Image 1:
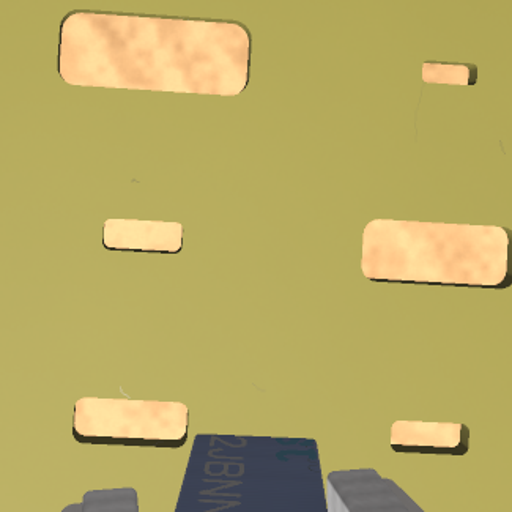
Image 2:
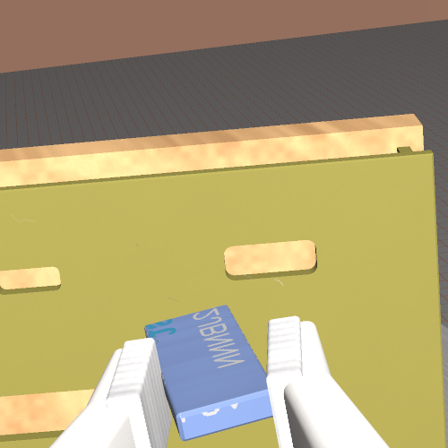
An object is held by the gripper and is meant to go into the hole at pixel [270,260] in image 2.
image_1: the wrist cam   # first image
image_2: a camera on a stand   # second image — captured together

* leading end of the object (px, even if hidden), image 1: (255, 452)
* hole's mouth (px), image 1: (130, 422)
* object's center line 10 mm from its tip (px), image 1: (253, 487)
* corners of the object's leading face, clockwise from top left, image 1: (199, 436), (311, 441), (312, 469), (200, 463)
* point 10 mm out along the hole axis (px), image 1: (129, 449)
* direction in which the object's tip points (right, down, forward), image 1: [0.17, 0.04, 0.98]
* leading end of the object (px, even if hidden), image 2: (187, 325)
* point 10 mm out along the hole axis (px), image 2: (272, 276)
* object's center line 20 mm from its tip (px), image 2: (206, 366)
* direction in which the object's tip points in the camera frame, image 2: [-0.20, -0.22, 0.96]
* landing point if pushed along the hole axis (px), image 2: (190, 288)
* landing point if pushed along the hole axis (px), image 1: (235, 399)

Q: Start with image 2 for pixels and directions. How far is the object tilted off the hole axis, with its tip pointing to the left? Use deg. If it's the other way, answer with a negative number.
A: +11.7

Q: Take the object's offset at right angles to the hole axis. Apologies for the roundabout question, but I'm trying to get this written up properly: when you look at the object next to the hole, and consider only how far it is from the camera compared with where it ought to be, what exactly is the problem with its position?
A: It's too far from the camera

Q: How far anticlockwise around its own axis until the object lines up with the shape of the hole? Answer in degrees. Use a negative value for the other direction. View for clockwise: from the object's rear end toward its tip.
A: -5.5

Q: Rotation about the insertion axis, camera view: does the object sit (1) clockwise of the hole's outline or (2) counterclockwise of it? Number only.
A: 2

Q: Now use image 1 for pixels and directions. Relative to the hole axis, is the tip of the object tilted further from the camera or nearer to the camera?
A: further

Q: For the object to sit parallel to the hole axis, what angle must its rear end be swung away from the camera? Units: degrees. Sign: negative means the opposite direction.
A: +2.7

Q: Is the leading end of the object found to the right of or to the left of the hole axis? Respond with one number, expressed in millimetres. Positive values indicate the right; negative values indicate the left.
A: +19

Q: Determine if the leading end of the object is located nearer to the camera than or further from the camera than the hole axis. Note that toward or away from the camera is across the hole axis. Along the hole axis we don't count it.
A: nearer

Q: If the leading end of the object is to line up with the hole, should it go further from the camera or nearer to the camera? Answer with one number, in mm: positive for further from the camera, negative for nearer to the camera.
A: +1
